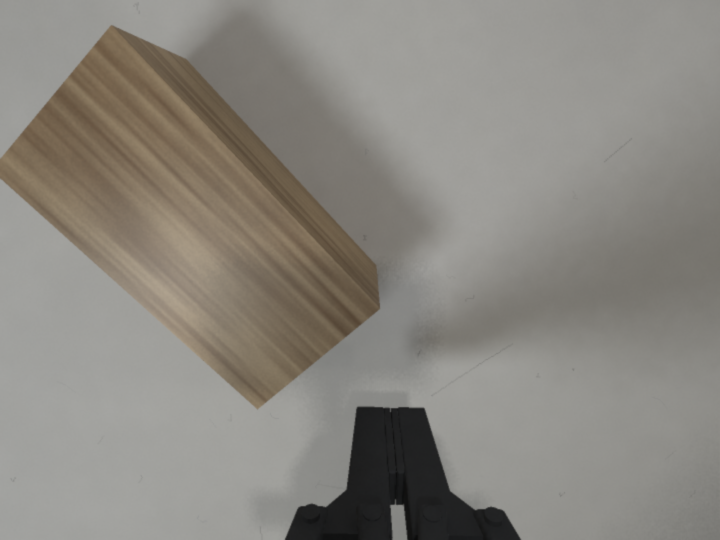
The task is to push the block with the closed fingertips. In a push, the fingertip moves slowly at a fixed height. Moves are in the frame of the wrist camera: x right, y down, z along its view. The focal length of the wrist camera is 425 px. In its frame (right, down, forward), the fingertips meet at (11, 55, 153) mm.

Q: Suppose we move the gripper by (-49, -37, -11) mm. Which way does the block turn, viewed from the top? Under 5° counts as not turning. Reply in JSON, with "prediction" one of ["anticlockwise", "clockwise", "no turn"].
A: {"prediction": "clockwise"}

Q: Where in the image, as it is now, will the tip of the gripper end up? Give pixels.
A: (245, 322)
